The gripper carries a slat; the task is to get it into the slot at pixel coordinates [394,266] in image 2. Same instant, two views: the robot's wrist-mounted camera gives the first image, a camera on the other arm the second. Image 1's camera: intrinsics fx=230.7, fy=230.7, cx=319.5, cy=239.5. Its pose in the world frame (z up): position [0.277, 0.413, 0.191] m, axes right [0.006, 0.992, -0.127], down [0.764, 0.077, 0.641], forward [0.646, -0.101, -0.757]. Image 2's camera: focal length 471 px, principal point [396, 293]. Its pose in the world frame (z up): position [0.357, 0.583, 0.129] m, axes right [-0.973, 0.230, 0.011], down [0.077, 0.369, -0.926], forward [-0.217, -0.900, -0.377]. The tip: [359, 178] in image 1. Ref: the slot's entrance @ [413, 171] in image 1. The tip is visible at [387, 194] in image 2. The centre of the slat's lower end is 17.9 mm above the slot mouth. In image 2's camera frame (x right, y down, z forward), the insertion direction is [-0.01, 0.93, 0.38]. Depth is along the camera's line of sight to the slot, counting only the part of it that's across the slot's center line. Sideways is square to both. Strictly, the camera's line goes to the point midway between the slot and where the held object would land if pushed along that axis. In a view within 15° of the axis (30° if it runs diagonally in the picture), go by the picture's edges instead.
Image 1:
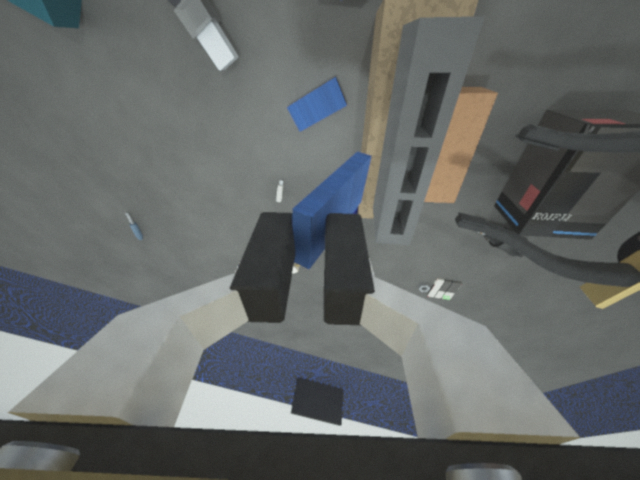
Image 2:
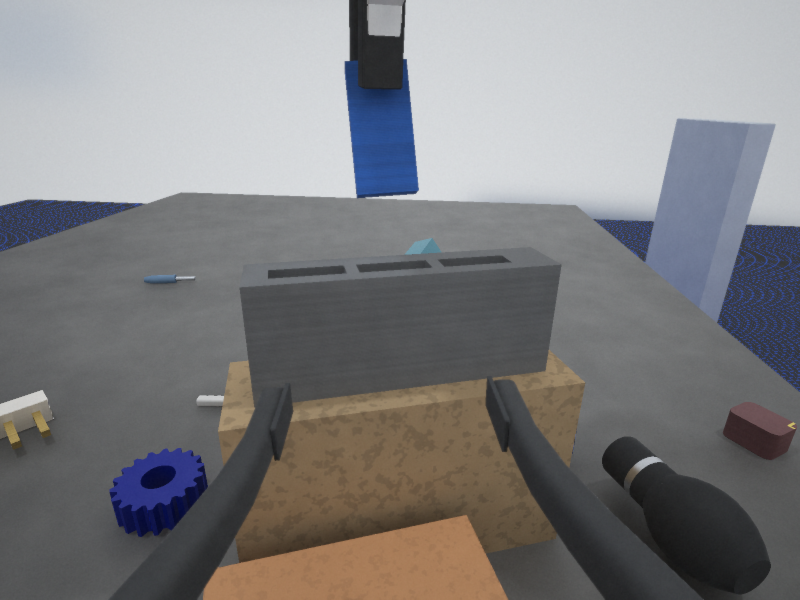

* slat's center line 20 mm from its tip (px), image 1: [339, 200]
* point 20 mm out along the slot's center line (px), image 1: [422, 191]
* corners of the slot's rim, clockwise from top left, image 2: [355, 264], [425, 260], [432, 267], [359, 272]
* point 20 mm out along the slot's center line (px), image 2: [394, 203]
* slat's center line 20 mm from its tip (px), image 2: [382, 138]
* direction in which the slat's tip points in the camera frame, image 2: [0.09, 1.00, 0.02]
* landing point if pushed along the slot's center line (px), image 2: [387, 243]
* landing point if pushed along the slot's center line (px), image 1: [359, 162]
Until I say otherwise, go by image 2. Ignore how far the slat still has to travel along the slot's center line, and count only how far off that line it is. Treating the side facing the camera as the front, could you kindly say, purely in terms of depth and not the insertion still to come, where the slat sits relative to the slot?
Behind it
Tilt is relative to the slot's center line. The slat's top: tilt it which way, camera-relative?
Toward the camera.
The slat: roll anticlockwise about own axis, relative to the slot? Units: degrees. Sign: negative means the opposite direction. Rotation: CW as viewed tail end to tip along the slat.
-5.2
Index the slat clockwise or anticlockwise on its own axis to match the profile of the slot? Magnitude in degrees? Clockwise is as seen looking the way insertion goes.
anticlockwise, 5.2°
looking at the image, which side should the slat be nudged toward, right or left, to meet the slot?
right
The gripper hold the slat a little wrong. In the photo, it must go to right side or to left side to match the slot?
Right side
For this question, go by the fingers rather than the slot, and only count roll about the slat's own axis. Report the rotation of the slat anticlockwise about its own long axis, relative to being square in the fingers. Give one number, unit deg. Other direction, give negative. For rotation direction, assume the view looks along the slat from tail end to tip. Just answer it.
-4.9
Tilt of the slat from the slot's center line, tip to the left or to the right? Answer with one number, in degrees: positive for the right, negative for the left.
5.8
